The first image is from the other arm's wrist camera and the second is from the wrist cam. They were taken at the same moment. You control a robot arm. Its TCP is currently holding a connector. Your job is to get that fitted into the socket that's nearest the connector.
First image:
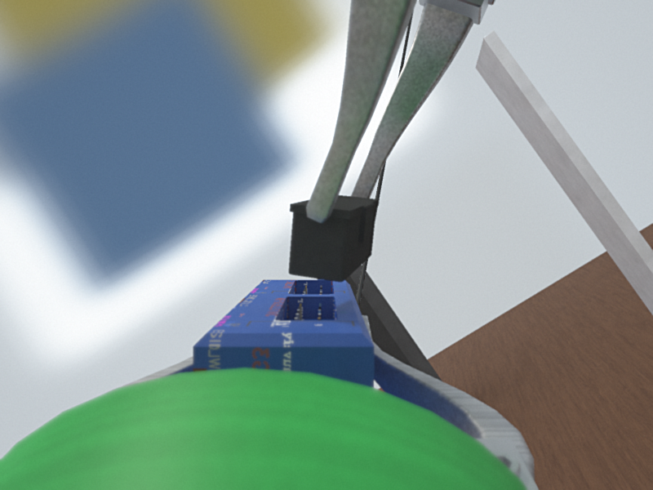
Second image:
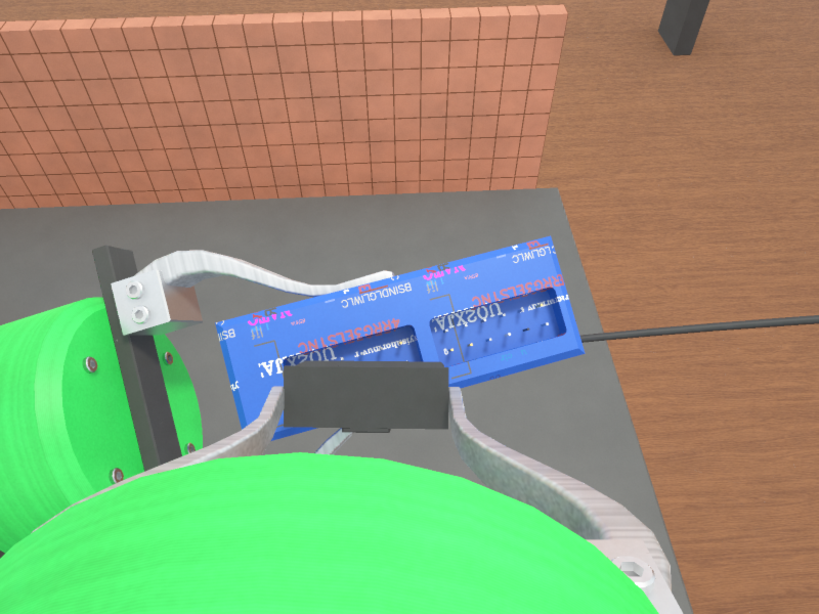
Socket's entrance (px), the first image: (308, 306)
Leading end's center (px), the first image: (334, 263)
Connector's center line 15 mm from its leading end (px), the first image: (339, 211)
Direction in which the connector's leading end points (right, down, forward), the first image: [-0.09, 0.98, 0.19]
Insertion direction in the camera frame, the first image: [0.00, 1.00, 0.06]
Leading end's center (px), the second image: (372, 387)
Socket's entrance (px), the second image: (354, 365)
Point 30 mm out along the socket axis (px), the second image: (352, 364)
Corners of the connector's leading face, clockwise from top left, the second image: (301, 360), (444, 361), (444, 414), (301, 413)
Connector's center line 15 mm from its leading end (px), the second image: (366, 396)
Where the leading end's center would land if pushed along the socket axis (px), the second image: (372, 386)
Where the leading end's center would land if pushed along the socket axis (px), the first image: (334, 304)

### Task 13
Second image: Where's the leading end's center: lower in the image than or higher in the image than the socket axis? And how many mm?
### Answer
Lower, 6.0 mm

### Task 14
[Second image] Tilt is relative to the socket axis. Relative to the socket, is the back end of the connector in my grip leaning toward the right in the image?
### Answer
No

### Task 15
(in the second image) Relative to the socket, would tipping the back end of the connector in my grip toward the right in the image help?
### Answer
Yes

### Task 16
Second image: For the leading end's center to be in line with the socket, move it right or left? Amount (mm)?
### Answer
Left, 5.2 mm

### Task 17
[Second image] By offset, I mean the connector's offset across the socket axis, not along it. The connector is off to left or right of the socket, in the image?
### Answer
Right

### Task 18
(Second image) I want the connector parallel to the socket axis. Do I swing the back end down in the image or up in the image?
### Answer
Up

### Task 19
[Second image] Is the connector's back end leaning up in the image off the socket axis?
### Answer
No

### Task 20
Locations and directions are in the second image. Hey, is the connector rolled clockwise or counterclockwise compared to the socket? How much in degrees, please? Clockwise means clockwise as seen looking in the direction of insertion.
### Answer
Clockwise, 15.4°

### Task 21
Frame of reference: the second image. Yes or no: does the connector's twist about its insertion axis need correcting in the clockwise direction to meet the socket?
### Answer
No

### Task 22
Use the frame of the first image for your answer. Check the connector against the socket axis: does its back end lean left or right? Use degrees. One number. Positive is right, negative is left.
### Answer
+4.8

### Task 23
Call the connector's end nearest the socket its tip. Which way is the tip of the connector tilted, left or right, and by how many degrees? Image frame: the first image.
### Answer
Left, 4.8 degrees

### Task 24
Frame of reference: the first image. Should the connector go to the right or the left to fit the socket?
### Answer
It should go to the left.

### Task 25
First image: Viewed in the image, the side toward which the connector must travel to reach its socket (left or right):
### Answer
Left
